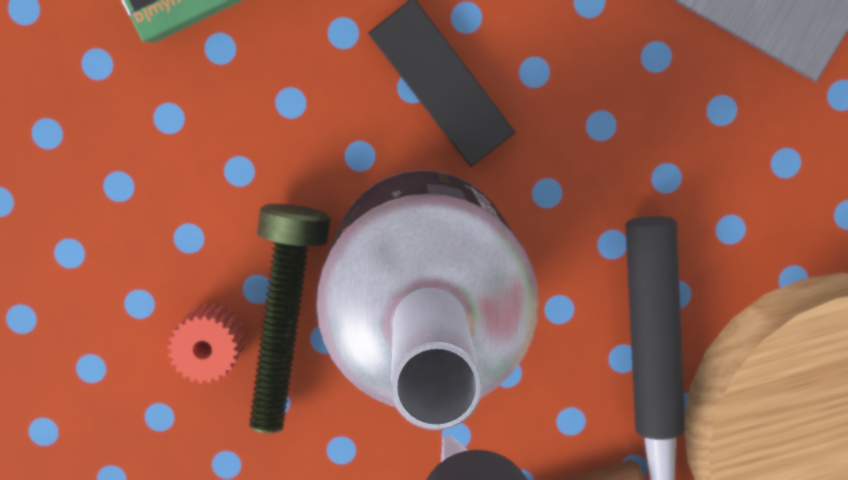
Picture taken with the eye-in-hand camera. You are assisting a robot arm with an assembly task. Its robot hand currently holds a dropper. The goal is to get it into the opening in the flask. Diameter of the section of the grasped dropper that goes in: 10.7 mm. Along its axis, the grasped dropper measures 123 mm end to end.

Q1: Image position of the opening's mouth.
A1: (436, 386)

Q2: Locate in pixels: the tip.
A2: (448, 440)

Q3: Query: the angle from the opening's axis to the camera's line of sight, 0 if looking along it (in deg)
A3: 18

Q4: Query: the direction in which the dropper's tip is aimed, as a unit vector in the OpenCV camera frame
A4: [-0.05, 0.01, 1.00]

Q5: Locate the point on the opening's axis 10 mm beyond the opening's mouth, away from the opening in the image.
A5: (438, 402)

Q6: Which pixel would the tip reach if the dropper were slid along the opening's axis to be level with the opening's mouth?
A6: (445, 419)

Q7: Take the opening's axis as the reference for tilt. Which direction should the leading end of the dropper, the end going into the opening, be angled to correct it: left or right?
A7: right

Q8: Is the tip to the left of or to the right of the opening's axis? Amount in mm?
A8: 1.1 mm right

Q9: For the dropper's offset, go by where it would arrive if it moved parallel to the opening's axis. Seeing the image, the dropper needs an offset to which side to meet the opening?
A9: The left

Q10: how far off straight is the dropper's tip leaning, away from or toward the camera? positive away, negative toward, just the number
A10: +10°

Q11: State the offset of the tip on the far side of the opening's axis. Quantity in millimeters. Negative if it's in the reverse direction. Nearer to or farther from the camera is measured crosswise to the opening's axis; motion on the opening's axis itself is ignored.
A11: +7.0

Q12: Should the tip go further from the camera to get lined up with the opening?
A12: no
